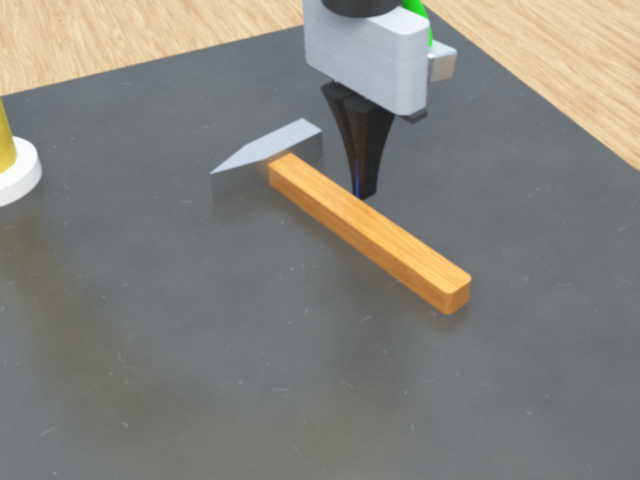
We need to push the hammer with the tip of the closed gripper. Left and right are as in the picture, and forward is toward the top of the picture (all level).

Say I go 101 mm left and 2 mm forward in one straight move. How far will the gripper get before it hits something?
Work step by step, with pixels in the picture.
Path of the gripper's tip: (364, 194) to (243, 197)
Height above the table: 10 mm to 10 mm
After 12 mm, a finger hits the hammer at (339, 186).
Answer: About 12 mm
